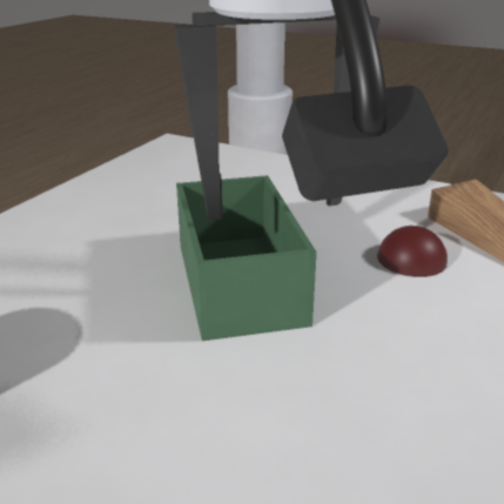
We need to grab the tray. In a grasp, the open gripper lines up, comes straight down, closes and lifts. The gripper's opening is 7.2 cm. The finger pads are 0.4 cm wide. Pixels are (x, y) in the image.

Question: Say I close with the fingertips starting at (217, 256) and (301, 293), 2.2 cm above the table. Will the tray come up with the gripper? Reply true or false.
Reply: false
